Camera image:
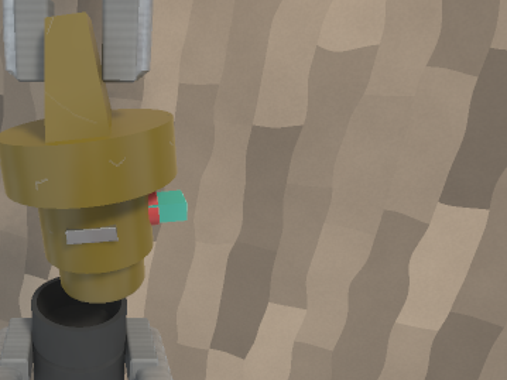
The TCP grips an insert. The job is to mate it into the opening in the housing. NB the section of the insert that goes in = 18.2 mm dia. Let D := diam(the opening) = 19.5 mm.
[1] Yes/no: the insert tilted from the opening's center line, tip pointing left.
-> No
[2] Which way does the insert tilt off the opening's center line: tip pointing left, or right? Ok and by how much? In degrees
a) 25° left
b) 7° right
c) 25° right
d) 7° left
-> b
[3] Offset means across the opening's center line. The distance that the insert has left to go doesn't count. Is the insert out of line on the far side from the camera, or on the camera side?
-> On the camera side, 4 mm.
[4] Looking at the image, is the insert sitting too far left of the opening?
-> No
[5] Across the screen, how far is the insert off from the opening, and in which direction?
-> 5 mm to the right
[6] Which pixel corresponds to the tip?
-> [103, 279]
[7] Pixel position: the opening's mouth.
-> [79, 299]
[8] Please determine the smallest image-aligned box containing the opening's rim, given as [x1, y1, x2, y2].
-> [36, 276, 121, 327]
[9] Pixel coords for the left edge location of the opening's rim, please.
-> [36, 298]
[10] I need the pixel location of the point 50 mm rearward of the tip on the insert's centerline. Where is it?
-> [73, 40]
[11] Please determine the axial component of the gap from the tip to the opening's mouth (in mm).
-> 8 mm
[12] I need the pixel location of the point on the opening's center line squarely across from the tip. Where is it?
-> [79, 269]
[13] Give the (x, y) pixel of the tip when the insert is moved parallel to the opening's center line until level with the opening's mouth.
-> [102, 310]
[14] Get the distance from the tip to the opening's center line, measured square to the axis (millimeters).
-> 7 mm
